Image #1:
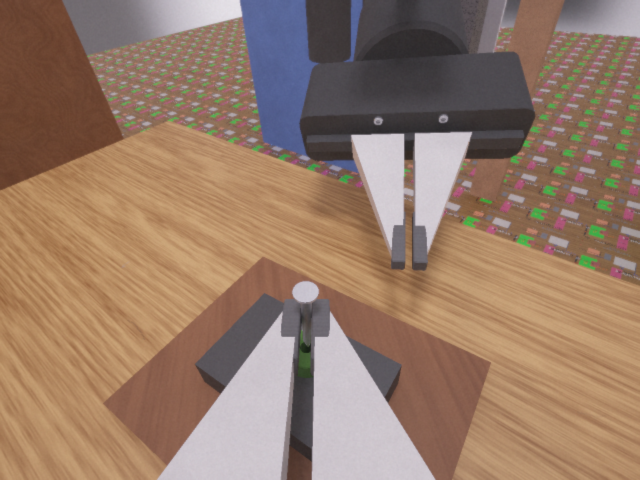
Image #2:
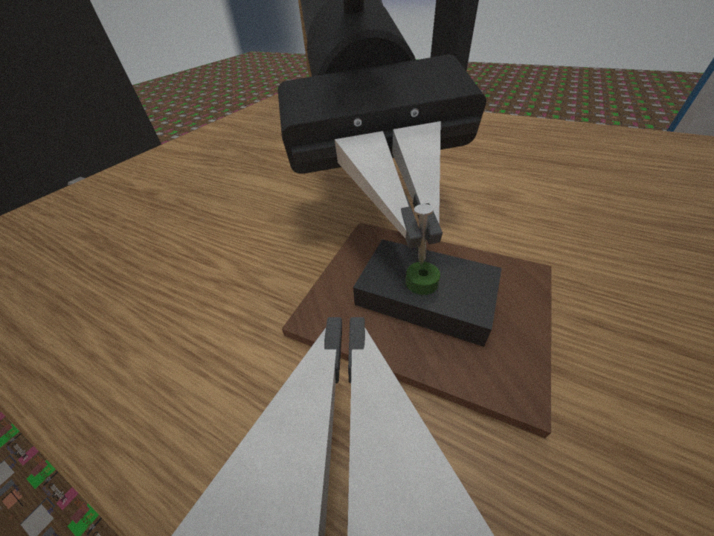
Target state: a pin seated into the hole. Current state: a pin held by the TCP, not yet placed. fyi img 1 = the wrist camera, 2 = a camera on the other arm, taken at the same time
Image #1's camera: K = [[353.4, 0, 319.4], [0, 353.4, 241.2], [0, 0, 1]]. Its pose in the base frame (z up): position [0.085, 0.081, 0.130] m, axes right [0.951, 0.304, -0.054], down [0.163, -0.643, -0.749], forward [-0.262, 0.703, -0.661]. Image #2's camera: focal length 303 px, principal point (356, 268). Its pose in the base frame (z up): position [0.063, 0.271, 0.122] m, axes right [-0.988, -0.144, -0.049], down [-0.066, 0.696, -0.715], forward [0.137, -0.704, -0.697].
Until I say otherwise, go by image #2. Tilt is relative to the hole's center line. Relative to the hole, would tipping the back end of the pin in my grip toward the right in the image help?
Yes
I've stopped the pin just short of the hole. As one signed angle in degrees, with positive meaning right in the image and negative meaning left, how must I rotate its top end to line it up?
4°
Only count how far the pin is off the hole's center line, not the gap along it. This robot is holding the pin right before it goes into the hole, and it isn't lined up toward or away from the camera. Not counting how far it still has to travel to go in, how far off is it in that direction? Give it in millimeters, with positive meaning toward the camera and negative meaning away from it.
-1.2 mm
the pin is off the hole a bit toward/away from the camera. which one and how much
away, 1.2 mm
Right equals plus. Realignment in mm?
1.5 mm
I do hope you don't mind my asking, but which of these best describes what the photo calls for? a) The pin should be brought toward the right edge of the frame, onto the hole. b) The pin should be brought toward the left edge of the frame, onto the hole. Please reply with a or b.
a
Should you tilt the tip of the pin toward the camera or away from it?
away
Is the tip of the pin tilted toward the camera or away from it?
toward
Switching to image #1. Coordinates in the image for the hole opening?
(306, 347)
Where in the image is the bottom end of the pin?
(308, 346)
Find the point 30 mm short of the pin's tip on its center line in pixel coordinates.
(306, 301)
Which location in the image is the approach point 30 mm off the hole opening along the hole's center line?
(300, 299)
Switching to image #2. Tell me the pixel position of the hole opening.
(423, 272)
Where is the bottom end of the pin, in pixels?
(421, 266)
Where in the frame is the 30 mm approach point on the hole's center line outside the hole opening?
(430, 227)
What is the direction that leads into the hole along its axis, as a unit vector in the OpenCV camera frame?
[0.05, 0.72, 0.70]
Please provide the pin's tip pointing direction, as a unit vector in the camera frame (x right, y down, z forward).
[0.11, 0.74, 0.66]
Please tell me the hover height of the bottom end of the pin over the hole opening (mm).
3.4 mm
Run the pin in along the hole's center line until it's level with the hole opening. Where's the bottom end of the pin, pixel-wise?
(420, 270)
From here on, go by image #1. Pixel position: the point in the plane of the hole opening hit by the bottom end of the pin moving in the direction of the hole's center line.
(308, 350)
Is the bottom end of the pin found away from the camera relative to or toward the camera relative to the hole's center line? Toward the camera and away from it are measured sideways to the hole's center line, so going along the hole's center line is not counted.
toward
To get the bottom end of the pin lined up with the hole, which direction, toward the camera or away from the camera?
away
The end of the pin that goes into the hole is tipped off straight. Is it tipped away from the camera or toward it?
away
